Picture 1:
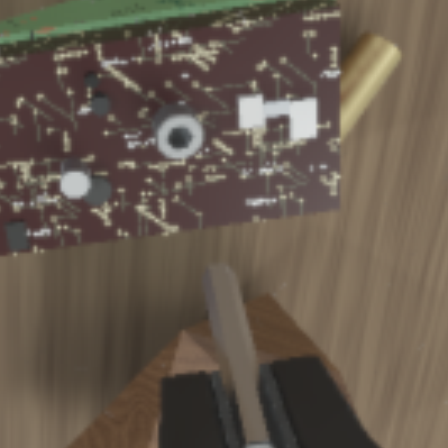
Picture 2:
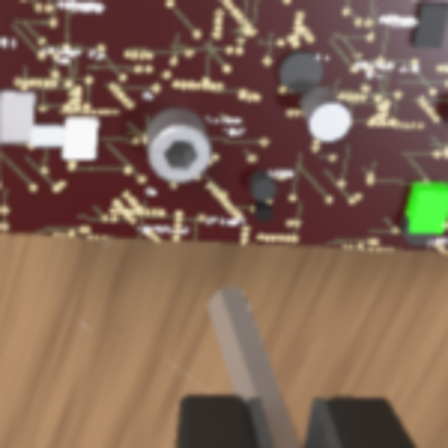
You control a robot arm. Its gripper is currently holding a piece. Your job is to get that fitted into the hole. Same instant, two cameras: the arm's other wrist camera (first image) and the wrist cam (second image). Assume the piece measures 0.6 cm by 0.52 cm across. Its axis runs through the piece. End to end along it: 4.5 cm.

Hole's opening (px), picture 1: (179, 138)
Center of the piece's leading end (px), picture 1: (218, 274)
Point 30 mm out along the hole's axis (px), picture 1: (198, 197)
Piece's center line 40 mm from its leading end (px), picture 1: (253, 429)
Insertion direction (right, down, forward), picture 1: [0.00, -0.50, 0.87]
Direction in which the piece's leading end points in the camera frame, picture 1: [0.04, -0.51, 0.86]
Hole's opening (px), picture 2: (180, 155)
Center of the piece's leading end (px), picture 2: (228, 303)
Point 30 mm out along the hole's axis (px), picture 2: (202, 237)
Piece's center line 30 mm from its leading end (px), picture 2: (276, 443)
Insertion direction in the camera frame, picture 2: [0.00, -0.49, 0.87]
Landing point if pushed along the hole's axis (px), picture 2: (183, 138)
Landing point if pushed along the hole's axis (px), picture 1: (180, 151)
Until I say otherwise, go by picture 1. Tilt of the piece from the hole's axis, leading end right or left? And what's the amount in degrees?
Right, 2°
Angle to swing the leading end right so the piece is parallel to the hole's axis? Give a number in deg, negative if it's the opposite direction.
-2
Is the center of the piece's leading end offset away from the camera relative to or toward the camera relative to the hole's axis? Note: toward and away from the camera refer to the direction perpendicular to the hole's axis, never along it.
Away
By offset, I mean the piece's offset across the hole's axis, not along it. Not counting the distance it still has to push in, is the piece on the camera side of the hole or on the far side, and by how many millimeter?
On the far side, 3 mm.
